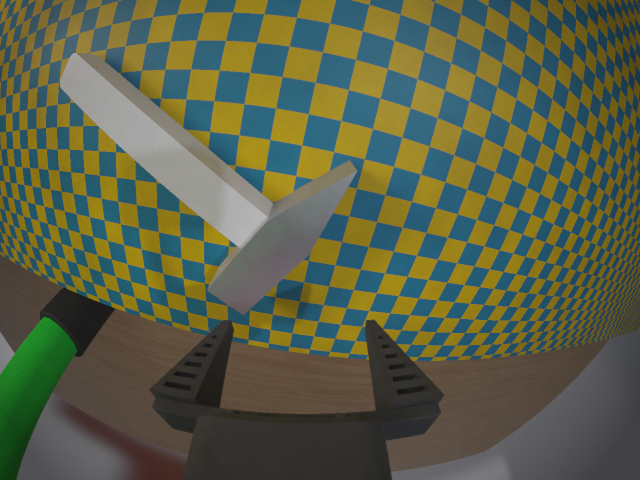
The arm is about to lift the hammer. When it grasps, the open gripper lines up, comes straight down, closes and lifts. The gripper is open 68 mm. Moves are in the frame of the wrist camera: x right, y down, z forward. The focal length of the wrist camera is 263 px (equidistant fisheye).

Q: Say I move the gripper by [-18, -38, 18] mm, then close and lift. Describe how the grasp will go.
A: The fingers miss it, and close on air.

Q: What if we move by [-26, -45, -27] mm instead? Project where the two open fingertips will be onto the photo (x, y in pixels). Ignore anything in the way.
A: [156, 238] and [312, 235]

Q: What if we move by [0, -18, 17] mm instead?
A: [240, 285] and [361, 284]
